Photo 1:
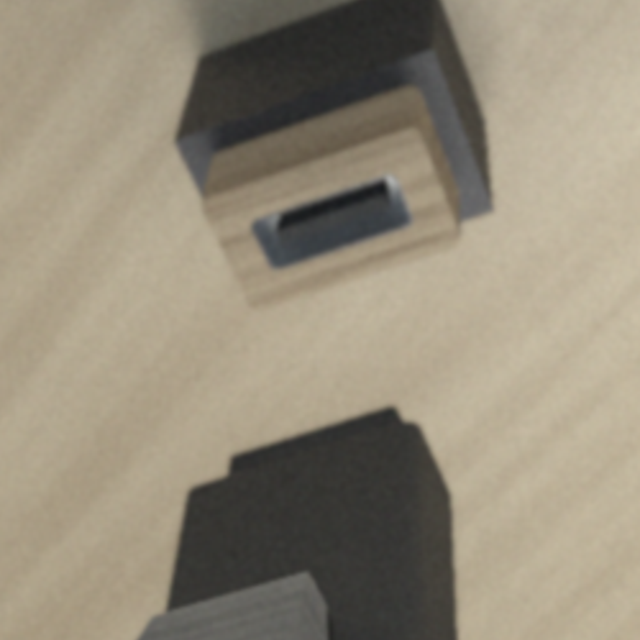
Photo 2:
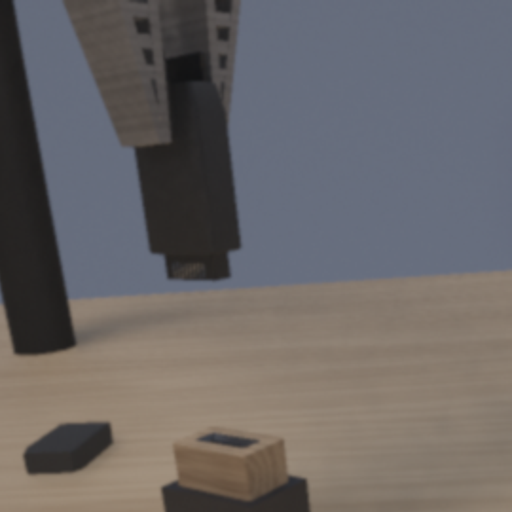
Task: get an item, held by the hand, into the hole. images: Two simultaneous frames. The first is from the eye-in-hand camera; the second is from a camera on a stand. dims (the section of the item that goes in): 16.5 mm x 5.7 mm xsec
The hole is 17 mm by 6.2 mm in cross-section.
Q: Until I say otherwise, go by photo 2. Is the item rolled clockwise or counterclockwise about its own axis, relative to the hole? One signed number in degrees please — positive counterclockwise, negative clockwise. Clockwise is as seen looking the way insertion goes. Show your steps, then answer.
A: Across its tip, its midline runs from [190, 280] to [207, 276]
Matched to the hole, that would run from [190, 280] to [207, 276]
So it's rolled about 0°
=> 0
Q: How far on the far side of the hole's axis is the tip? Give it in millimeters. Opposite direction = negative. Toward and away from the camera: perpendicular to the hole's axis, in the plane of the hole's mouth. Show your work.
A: Photo 2: tip at [198, 278], hole at [227, 440]
Photo 1: tip at [322, 452], hole at [331, 223]
Let g be the gap along the axis, d the offset away from photo 2's camera, and s the offset to the right in photo 2
s ≈ -1.6 mm
In photo 2 it looks 38.8 mm out along the axis: 0.96 g + 0.3 d = 38.8
In photo 1 it looks 1.1 mm across the axis (right is positive): -0.96 d + 0.28 s = 1.1
Solving: g = 40.9 mm, d = -1.6 mm
=> -1.6
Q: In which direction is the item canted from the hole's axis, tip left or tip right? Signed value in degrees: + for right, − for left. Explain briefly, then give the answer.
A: Tip at [198, 278]
30 mm back along its center line: [180, 143]
If it were straight, that would be at [180, 143]
The difference has a component of 0.8 px right
At about 4.51 px/mm, that's 0.8 / 4.51 = 0.2 mm
Its rear end leans asin(0.2 / 30) = 0° that way
=> 0
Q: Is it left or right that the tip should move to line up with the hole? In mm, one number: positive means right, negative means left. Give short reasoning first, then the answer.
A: Tip at [198, 278], hole at [227, 440]
Gap along the axis ≈ 41.1 mm
Pushed straight in, it lands at [221, 443]
Its miss has a component of 6.2 px left
Scale that way ≈ 3.99 px/mm
Offset = 6.2 / 3.99 = 1.6 mm
=> +1.6
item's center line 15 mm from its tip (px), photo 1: [315, 557]
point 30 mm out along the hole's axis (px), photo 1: [318, 368]
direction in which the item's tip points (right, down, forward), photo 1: [-0.02, -0.61, 0.79]
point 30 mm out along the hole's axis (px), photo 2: [211, 323]
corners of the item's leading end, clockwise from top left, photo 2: [166, 279], [183, 276], [232, 277], [214, 281]
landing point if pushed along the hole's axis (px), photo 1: [340, 239]
